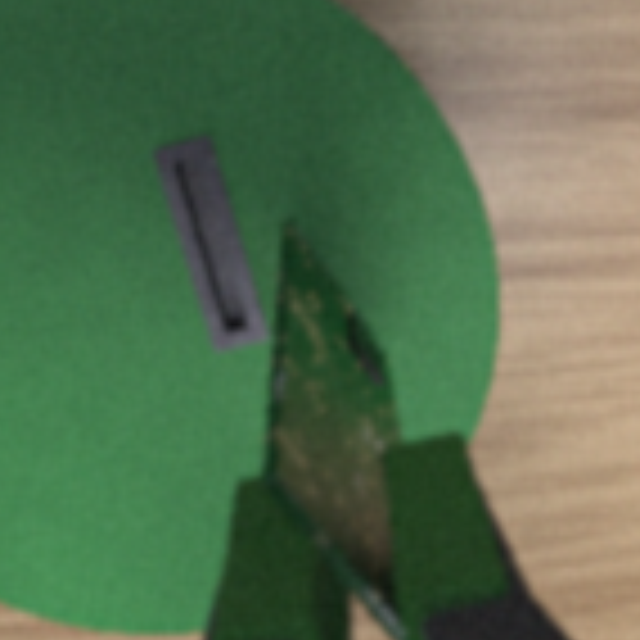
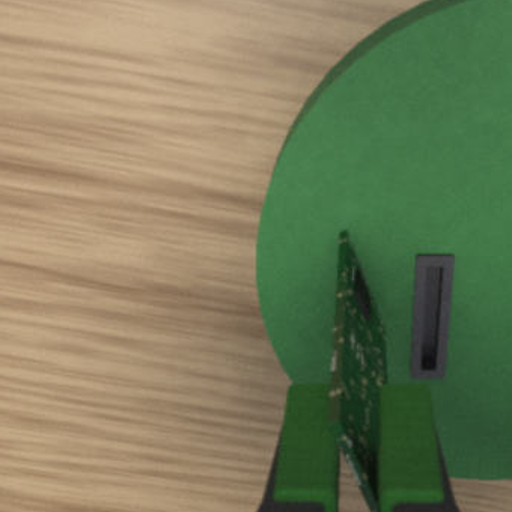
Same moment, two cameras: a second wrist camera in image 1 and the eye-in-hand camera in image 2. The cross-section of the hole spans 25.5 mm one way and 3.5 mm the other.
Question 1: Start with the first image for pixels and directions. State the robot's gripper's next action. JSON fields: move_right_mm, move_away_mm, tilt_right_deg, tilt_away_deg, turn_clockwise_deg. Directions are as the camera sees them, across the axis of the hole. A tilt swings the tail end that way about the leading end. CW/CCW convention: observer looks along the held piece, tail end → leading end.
{"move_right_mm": -17.3, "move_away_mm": -4.0, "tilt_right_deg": 0, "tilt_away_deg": 0, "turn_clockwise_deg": 20}
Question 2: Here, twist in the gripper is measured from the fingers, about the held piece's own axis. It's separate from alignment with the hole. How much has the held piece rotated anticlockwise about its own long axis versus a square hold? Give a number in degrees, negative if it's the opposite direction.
20
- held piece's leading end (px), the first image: [336, 288]
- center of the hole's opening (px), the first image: [212, 247]
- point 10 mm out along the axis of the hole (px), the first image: [205, 272]
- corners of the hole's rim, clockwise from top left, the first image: [172, 162], [198, 155], [249, 329], [225, 335]
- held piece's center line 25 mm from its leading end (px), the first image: [341, 365]
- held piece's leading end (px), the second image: [363, 280]
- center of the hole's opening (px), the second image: [431, 320]
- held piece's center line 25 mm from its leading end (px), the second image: [363, 340]
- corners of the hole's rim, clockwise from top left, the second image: [426, 266], [443, 266], [436, 370], [420, 370]
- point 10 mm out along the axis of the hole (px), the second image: [435, 343]
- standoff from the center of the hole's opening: 1 mm
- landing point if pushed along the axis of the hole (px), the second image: [363, 279]
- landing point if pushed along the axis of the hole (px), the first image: [336, 287]
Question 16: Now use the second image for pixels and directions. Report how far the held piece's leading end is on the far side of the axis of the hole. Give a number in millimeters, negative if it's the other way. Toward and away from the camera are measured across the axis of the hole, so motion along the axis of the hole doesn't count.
-11
